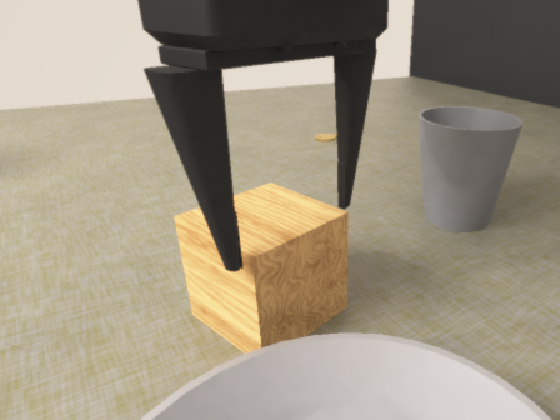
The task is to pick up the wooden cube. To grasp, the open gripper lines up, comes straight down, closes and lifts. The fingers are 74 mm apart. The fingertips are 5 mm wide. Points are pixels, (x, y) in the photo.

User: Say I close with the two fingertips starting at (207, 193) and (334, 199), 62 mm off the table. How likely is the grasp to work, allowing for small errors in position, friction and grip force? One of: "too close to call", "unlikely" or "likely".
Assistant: unlikely
